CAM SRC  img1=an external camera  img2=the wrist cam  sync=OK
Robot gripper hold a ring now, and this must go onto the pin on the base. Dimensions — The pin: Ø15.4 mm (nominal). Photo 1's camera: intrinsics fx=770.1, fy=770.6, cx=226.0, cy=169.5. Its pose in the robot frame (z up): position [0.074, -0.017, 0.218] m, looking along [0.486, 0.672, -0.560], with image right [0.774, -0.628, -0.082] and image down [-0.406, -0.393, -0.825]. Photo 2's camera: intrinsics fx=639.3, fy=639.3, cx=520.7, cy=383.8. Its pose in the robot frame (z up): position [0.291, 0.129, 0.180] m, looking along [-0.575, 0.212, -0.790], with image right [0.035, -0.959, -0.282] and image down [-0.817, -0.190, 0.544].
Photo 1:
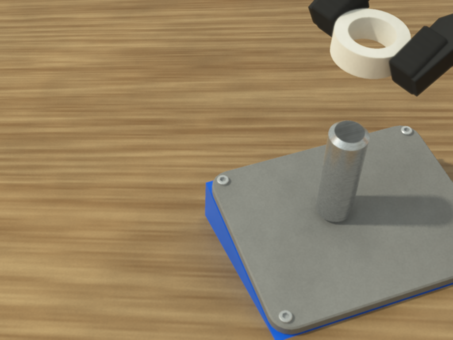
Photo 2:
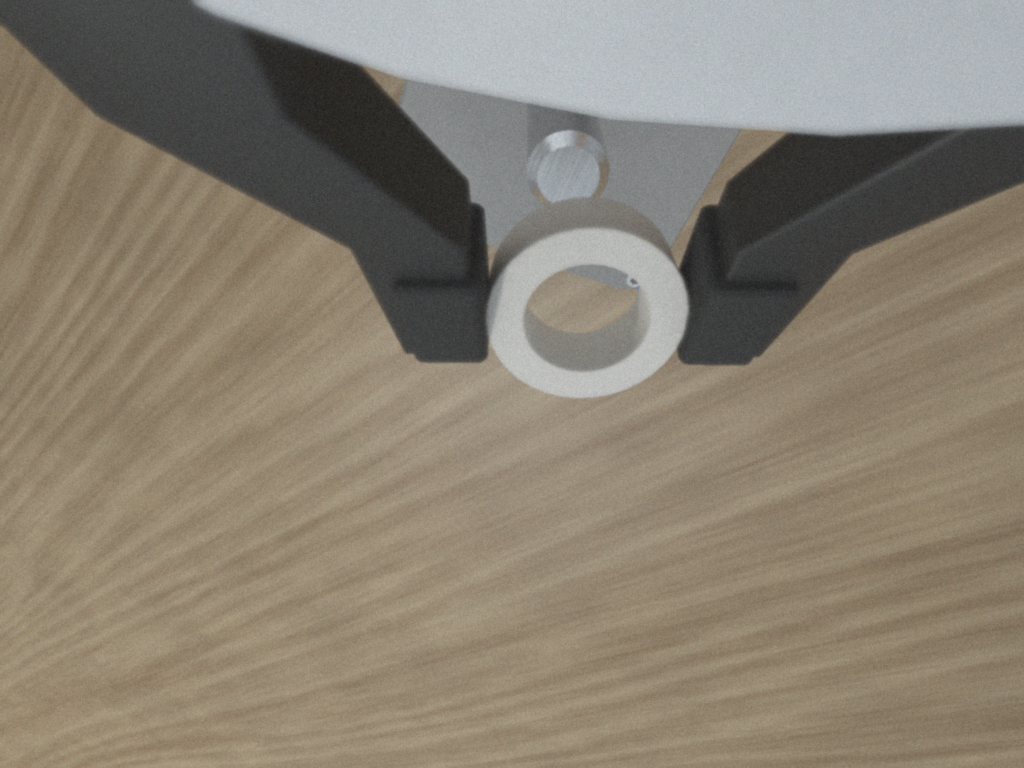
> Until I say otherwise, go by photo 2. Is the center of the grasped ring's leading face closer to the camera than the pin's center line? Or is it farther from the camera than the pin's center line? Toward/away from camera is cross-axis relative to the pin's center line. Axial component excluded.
Closer
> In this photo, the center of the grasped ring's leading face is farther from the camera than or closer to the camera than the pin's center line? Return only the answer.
Closer
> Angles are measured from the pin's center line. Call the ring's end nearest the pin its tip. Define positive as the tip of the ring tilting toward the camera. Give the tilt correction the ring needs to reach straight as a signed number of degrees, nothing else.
2
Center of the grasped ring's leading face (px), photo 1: (367, 54)
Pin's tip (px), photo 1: (349, 131)
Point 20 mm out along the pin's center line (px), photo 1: (357, 93)
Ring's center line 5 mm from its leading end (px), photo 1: (369, 42)
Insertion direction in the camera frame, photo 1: [-0.02, 0.64, 0.77]
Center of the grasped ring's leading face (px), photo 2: (581, 284)
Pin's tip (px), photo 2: (568, 177)
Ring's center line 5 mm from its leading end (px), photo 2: (584, 303)
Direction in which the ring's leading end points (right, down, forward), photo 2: [0.00, -0.63, 0.78]
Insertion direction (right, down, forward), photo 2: [0.01, -0.65, 0.76]
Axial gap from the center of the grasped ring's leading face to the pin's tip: 38 mm
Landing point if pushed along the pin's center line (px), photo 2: (567, 172)
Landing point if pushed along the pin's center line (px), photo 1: (350, 130)
